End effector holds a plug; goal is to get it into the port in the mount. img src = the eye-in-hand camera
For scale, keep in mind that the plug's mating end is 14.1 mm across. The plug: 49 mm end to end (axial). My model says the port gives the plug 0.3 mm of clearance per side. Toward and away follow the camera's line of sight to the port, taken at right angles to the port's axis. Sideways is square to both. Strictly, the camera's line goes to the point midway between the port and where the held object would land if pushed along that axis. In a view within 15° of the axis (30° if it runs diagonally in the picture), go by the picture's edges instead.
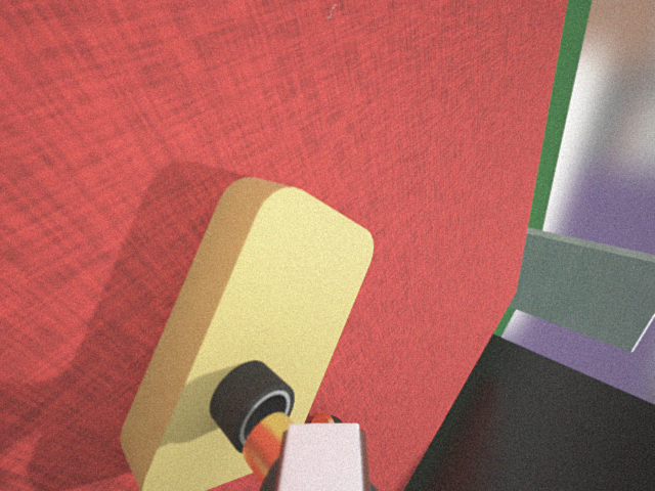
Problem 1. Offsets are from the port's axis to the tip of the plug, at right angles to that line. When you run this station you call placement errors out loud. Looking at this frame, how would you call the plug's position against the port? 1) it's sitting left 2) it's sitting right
1
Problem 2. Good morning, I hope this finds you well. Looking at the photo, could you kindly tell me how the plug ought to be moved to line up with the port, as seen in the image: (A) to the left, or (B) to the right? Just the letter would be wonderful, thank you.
B
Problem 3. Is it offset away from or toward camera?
Toward
